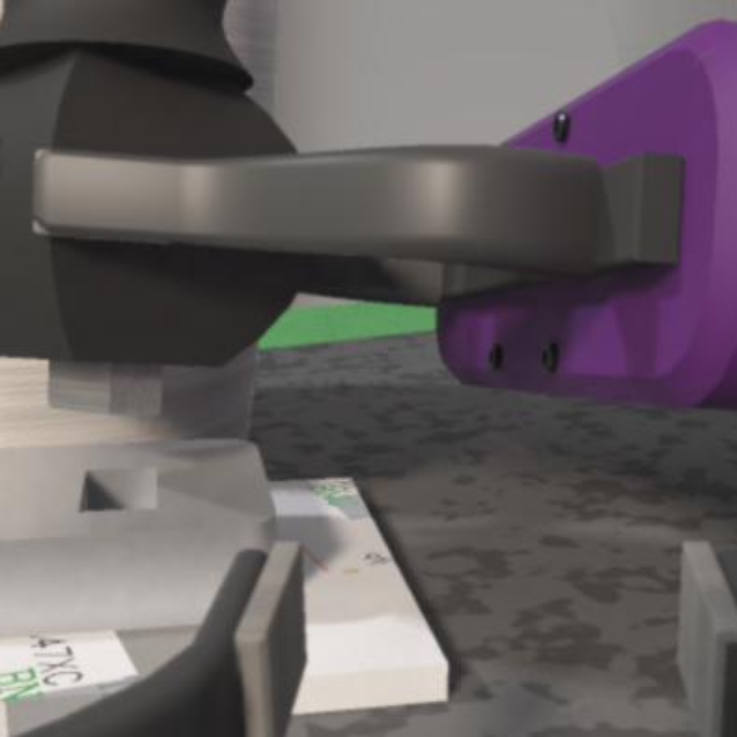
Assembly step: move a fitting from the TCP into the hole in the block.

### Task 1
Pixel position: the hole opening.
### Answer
[119, 488]

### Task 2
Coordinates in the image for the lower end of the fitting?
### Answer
[103, 411]

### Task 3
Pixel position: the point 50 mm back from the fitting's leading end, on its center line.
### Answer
[111, 91]

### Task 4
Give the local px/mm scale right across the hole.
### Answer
6.5

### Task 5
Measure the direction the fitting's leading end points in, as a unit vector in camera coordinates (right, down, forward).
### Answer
[-0.05, 1.00, 0.06]

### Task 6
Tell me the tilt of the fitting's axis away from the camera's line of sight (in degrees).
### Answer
87.4°

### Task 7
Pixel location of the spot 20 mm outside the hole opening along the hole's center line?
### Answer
[113, 366]

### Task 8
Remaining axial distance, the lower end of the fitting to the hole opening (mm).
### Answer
12.8 mm

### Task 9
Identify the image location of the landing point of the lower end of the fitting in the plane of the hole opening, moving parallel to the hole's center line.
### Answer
[107, 488]

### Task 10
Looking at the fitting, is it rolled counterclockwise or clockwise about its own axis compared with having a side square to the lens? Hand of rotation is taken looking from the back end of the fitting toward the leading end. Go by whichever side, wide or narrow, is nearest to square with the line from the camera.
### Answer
Counterclockwise

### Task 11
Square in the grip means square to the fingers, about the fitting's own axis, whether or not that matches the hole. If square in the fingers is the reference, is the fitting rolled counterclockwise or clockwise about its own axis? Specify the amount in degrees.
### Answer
Counterclockwise, 29.6°

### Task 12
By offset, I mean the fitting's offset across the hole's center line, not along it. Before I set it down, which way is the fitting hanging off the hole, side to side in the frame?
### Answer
Left

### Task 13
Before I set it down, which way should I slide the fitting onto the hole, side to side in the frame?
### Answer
Right

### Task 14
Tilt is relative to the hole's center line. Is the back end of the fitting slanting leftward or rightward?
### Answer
It slants rightward.

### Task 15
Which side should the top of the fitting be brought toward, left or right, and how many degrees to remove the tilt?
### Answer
Left, 4.5°

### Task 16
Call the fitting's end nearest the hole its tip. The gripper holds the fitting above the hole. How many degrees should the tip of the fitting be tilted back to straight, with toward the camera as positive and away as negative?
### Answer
-10.4°

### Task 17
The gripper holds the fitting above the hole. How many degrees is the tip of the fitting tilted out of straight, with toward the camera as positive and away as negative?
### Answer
+10.4°

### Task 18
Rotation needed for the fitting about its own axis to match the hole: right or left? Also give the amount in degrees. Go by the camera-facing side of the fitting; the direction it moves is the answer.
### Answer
Left, 29.6°

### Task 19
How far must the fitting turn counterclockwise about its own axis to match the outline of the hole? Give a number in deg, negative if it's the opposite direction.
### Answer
-29.6
